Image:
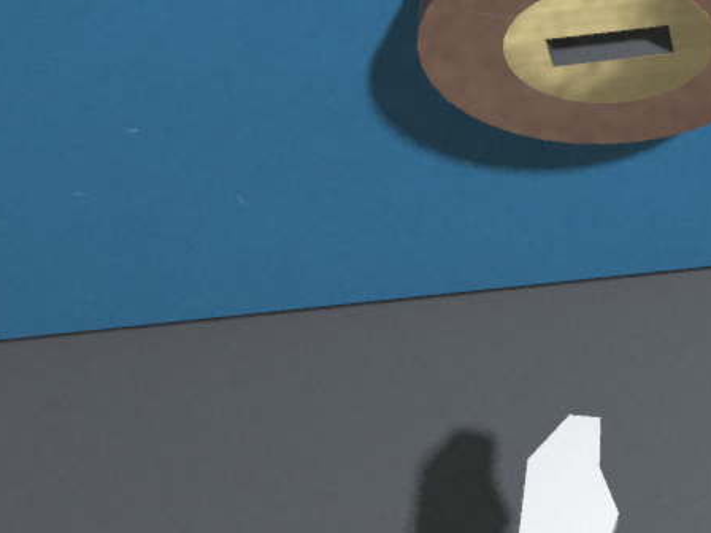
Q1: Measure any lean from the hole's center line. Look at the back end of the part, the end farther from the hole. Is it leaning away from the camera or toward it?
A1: Away
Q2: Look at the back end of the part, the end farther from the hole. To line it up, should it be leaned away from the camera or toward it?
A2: Toward it
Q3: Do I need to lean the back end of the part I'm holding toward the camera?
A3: Yes.
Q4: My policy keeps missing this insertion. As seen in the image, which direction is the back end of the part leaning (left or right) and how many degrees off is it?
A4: Left, 8 degrees
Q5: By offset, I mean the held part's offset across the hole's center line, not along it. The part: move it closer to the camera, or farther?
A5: Closer
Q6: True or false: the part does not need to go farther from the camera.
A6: True
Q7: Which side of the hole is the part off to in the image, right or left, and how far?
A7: Left, 2.5 mm
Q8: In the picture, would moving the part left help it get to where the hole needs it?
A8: No
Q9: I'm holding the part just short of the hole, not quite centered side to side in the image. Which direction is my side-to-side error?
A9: Leftward.
